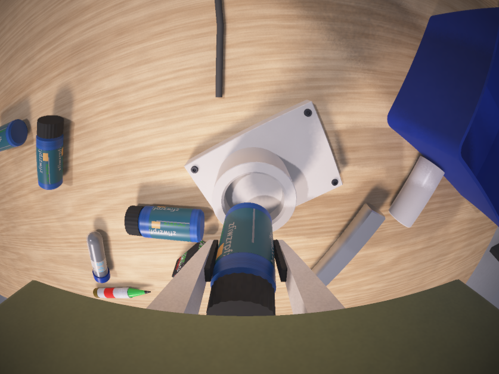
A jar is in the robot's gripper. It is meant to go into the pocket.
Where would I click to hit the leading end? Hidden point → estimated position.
[248, 220]
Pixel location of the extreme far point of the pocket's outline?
[255, 227]
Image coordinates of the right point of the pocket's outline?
[284, 201]
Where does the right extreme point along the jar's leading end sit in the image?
[267, 220]
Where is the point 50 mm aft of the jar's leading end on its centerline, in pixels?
[242, 294]
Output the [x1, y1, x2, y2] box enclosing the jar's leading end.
[228, 203, 267, 235]
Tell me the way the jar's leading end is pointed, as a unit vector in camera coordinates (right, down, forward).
[0.06, -0.48, 0.88]
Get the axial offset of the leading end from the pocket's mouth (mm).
7 mm
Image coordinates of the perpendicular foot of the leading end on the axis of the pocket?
[254, 209]
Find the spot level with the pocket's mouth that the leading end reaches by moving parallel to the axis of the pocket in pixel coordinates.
[248, 213]
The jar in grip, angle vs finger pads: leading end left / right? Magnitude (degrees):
Right, 3°
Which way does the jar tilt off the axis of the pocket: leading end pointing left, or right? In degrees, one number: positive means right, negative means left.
+3
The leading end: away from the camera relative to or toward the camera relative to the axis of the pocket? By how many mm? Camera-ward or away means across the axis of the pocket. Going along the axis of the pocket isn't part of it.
Away, 7 mm
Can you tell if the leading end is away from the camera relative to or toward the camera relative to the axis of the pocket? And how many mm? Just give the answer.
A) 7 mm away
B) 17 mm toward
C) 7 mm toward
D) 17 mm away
A
